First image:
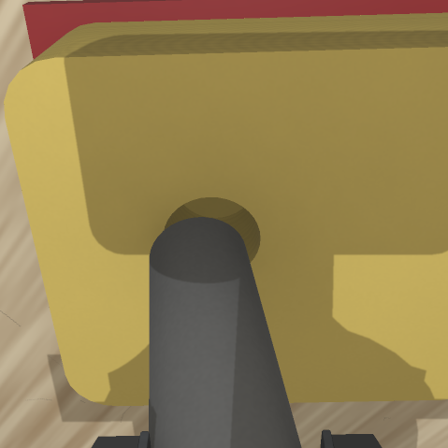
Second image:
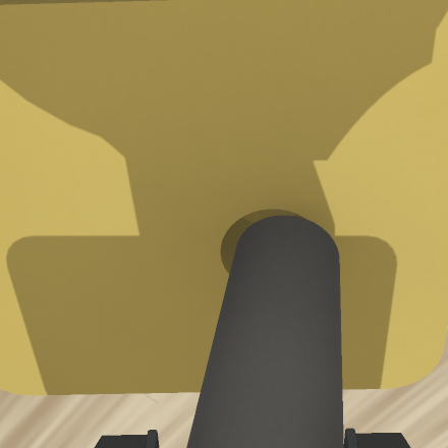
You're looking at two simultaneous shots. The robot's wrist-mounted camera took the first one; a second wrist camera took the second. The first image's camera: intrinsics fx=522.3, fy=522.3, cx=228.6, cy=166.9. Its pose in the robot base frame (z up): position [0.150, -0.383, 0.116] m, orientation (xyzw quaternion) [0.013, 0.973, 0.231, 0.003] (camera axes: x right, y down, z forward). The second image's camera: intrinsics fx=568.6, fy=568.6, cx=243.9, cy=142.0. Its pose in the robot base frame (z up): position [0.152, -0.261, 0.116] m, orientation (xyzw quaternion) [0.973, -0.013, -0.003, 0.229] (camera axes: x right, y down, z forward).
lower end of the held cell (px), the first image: [198, 257]
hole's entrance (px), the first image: [211, 239]
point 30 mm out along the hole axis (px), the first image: [205, 360]
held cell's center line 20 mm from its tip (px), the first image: [208, 335]
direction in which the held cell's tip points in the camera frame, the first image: [-0.13, -0.45, 0.88]
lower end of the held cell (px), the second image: [287, 257]
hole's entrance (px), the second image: [271, 252]
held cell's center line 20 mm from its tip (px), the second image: [277, 343]
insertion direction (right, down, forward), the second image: [0.00, -0.45, 0.90]
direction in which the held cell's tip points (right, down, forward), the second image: [0.14, -0.44, 0.89]
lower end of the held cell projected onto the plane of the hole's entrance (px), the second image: [285, 245]
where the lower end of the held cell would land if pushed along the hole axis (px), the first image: [199, 246]

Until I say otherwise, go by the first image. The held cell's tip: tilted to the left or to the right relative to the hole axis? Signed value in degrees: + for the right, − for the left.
-8

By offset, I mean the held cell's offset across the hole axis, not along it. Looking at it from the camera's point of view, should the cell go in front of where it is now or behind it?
front

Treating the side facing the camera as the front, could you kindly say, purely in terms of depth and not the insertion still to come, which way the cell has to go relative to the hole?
Toward the front

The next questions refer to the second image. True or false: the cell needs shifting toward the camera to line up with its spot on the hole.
False
